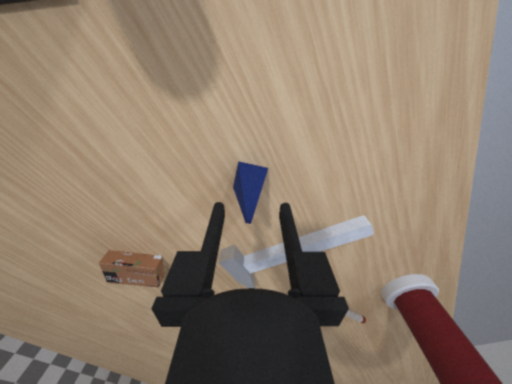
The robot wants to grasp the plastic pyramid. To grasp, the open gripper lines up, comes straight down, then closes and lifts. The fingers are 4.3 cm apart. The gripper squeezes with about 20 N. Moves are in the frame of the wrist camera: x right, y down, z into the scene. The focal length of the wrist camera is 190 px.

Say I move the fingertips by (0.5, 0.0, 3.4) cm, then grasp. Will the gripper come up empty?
No

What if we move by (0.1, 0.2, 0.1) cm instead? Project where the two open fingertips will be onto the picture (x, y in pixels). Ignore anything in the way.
(226, 211) and (279, 212)

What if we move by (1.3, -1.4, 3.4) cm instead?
(243, 192) and (287, 192)

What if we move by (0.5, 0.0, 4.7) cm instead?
(237, 205) and (278, 205)

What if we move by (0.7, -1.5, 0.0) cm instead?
(233, 190) and (287, 191)
